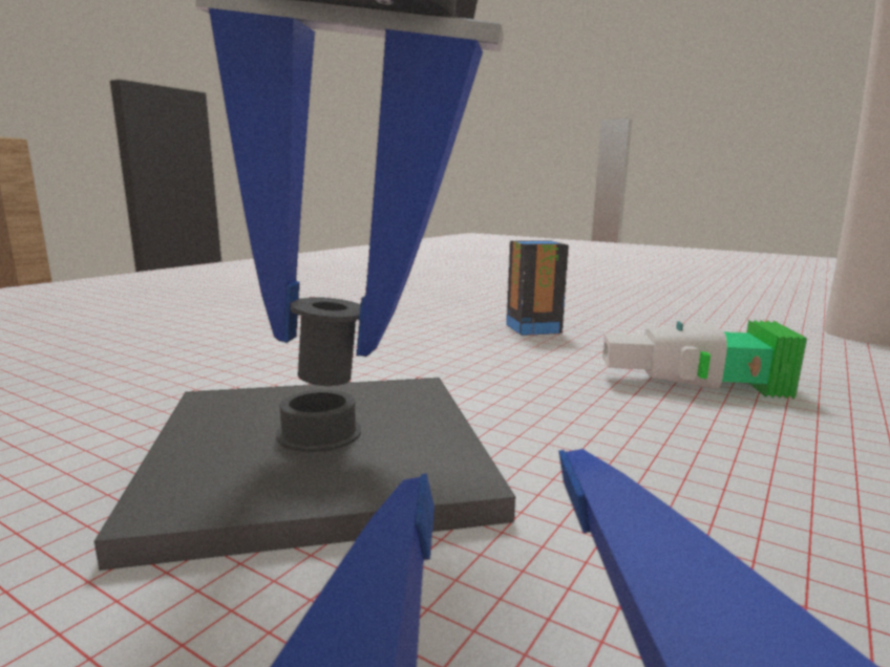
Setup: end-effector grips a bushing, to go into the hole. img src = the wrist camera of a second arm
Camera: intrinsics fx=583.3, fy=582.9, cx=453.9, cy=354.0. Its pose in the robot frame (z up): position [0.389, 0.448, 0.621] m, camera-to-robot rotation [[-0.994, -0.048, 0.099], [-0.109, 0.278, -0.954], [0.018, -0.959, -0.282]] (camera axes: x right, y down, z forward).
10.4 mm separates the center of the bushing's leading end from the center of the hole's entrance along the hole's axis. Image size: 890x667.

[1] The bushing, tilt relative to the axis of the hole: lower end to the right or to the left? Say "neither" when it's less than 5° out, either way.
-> Left
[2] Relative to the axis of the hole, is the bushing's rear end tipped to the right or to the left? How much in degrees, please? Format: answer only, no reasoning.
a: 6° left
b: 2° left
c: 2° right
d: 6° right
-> d
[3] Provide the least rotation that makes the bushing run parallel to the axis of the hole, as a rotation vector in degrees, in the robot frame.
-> [1, 7, 0]
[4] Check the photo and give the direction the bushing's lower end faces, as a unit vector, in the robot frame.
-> [0.12, -0.01, -0.99]
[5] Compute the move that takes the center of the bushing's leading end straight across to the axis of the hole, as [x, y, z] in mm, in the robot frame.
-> [2.9, 1.0, 0.0]
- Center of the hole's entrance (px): x=317, y=401
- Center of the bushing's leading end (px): x=324, y=376
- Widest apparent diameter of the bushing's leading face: 54 px
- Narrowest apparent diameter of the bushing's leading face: 19 px
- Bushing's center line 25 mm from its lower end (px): x=329, y=313
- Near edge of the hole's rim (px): x=318, y=412
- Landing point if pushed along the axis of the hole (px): x=325, y=401
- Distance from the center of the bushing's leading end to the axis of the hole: 3 mm
